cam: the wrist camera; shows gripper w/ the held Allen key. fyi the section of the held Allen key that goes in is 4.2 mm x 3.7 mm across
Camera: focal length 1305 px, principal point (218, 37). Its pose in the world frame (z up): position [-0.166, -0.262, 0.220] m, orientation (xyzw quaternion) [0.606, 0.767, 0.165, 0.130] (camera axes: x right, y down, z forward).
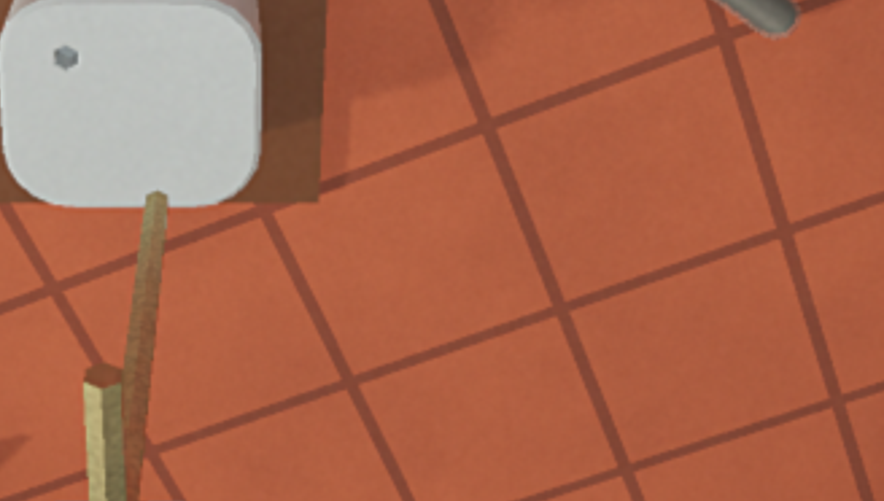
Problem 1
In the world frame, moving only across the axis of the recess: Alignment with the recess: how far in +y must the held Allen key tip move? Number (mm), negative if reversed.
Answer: -19
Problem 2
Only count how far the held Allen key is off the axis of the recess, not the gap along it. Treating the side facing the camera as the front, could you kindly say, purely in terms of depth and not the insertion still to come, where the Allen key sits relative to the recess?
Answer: Behind it
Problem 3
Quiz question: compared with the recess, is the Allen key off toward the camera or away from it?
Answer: Away from it
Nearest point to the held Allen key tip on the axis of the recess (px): (58, 88)
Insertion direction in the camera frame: [0.00, -0.41, 0.91]
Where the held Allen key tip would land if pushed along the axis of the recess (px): (160, 166)
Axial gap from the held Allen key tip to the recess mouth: 11 mm
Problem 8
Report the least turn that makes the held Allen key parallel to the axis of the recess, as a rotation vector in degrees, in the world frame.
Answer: [-1, 0, 0]
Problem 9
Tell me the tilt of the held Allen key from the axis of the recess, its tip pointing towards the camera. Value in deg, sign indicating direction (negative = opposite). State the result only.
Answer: -0.1
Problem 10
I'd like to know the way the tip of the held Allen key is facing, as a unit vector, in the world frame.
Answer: [0.00, 0.02, -1.00]
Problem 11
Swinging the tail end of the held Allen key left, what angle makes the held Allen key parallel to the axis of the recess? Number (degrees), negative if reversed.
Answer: -1.1
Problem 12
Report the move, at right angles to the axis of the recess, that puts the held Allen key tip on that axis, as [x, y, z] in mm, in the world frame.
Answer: [-16.4, -19.5, 0.0]
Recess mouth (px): (66, 58)
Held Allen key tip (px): (157, 200)
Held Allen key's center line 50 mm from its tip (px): (133, 402)
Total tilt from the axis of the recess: 1.1 degrees
